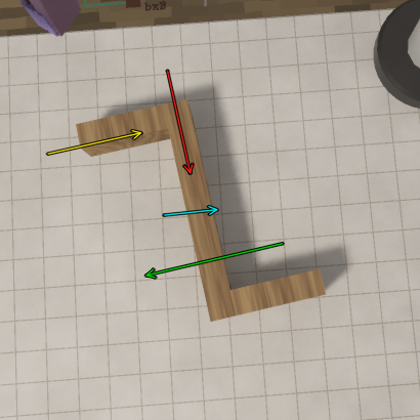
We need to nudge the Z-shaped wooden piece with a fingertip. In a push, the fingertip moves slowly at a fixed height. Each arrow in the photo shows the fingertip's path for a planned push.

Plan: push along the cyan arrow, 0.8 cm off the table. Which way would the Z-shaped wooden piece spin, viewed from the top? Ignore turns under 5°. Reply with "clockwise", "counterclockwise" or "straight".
straight
